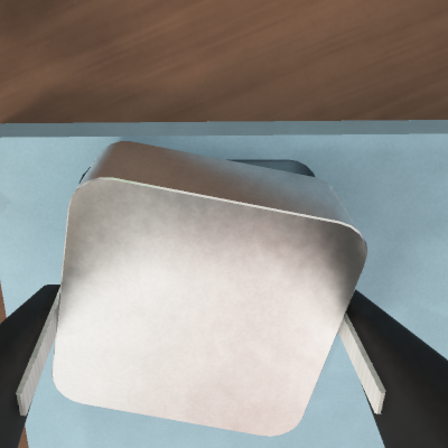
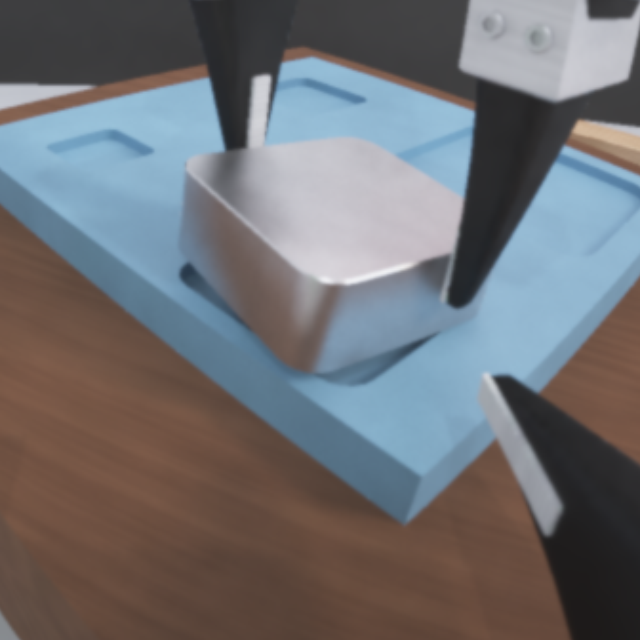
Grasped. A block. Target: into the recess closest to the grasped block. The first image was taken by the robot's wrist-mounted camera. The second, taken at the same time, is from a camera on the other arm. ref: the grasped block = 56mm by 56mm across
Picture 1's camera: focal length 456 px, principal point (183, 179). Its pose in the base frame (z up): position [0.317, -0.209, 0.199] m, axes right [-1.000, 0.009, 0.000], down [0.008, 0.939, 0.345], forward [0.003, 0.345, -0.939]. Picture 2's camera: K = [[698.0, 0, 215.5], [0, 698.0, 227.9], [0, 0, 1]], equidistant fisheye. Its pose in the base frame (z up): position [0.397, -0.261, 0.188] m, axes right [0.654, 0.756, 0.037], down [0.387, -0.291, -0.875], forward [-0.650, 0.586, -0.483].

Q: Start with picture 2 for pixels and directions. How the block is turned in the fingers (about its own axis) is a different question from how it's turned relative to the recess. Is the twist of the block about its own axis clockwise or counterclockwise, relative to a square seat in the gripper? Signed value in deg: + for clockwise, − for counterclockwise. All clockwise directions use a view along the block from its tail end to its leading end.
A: 11.2
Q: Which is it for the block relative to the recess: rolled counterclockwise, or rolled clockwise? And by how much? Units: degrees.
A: clockwise, 11.3°
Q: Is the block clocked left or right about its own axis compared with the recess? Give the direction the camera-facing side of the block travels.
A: left
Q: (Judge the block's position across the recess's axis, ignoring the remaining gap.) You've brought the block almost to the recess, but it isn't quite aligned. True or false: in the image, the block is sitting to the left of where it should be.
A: True
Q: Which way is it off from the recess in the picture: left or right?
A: Left
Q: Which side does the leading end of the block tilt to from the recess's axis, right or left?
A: left
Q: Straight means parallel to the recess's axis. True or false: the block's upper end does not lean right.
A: false
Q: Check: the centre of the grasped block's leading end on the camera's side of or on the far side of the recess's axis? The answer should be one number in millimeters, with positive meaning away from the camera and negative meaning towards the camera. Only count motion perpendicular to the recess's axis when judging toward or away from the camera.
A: -2
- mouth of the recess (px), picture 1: (197, 267)
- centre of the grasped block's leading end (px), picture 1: (198, 264)
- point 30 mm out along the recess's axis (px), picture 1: (202, 350)
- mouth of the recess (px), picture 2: (334, 282)
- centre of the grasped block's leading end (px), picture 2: (328, 275)
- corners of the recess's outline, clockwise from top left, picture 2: (165, 271), (323, 206), (493, 291), (348, 397)
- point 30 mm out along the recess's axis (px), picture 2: (350, 166)
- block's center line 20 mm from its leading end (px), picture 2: (344, 199)
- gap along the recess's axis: 3 mm
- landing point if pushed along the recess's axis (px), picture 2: (326, 286)
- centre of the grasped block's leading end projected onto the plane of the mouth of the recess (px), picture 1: (198, 258)
